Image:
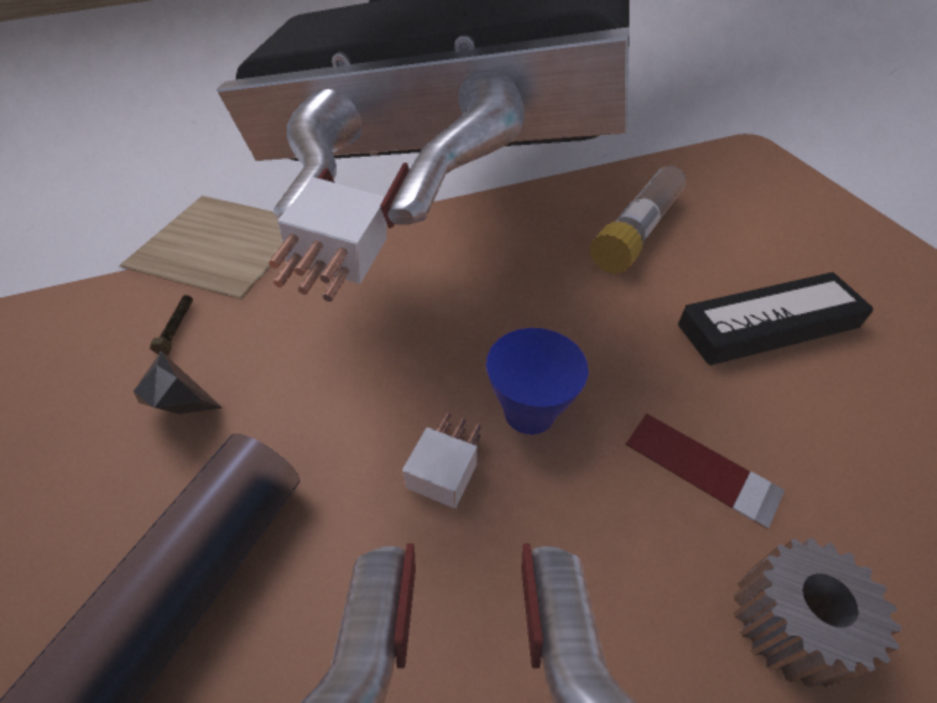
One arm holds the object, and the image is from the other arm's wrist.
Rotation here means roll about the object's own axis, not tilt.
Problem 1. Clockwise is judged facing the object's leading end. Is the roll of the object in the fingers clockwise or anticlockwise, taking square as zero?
clockwise

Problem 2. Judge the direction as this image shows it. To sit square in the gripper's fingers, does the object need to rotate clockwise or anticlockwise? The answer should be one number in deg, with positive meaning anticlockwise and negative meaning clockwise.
18.8

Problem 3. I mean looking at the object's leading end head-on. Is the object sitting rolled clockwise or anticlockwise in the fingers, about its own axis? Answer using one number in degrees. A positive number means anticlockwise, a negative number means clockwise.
-18.8

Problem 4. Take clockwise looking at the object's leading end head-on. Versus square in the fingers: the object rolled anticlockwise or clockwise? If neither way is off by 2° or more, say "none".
clockwise
